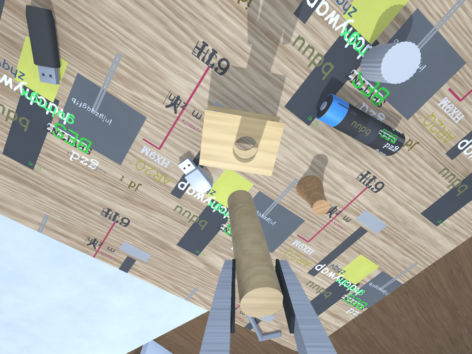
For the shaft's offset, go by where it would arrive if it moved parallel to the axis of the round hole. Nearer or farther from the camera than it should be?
farther
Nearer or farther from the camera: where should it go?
nearer
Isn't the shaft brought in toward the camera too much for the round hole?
No
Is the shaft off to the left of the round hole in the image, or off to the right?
It's off to the left.
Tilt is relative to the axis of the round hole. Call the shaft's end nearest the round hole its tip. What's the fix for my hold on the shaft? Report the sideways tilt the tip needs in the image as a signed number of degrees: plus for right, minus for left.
6°
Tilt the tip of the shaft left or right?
Right
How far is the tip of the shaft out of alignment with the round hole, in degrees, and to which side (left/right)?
6 degrees, left
